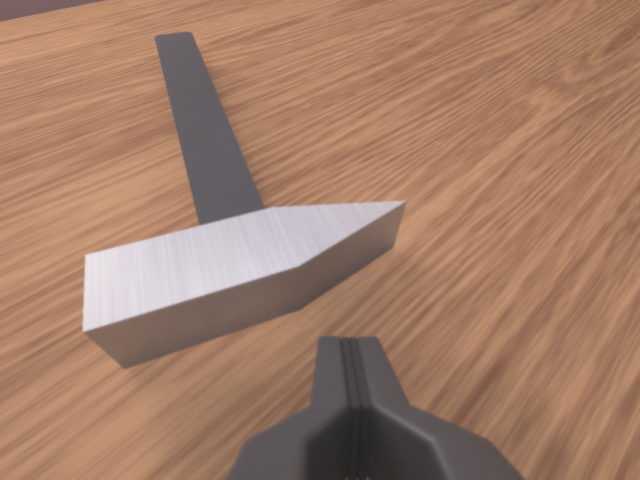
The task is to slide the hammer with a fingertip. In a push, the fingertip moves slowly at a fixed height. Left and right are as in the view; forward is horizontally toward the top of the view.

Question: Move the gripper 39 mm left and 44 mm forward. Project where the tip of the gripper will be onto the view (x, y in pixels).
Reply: (234, 246)

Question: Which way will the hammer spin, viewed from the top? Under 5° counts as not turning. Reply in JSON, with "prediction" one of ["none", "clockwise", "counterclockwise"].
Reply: {"prediction": "none"}

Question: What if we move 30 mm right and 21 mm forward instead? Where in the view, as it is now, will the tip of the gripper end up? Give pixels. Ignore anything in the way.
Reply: (437, 303)

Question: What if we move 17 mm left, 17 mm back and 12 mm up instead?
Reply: (281, 424)

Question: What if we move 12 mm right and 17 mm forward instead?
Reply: (383, 315)

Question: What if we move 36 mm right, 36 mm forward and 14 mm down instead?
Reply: (432, 287)

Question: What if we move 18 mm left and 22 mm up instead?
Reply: (277, 332)
